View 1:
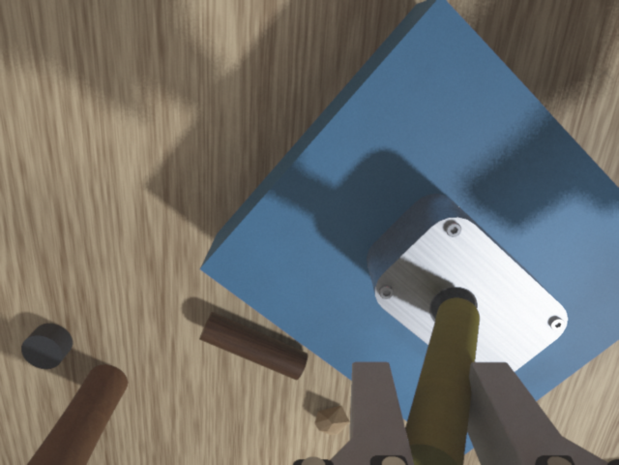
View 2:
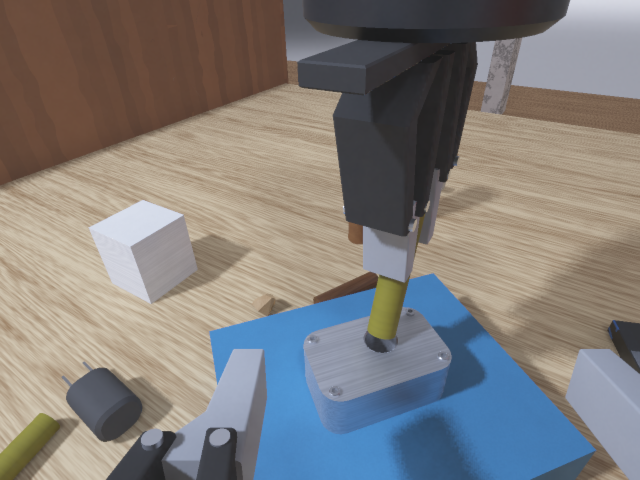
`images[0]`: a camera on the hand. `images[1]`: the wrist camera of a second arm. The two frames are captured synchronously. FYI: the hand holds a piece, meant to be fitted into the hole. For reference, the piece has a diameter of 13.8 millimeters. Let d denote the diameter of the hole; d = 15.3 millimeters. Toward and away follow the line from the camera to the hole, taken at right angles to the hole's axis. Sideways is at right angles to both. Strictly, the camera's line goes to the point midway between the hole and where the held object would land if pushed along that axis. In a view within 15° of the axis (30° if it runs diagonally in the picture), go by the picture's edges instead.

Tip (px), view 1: [458, 316]
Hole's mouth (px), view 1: [453, 307]
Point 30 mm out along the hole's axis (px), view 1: [483, 362]
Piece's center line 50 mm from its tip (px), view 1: [438, 418]
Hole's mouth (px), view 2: [380, 339]
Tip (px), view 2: [381, 331]
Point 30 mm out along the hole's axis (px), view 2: [384, 293]
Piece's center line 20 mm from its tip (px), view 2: [390, 293]
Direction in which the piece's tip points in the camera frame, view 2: [-0.17, 0.95, 0.27]
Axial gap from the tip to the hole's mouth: 5 mm
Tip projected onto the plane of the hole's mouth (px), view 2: [380, 339]
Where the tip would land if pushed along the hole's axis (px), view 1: [453, 307]
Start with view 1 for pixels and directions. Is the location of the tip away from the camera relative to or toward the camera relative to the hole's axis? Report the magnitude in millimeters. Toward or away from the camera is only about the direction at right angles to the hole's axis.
0 mm
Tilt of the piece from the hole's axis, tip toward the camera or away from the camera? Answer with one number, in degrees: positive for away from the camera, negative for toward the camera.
+12
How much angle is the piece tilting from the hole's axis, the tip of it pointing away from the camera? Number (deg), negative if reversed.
+12
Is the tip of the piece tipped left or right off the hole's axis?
Right
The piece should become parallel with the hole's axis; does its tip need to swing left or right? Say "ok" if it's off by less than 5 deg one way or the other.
Left
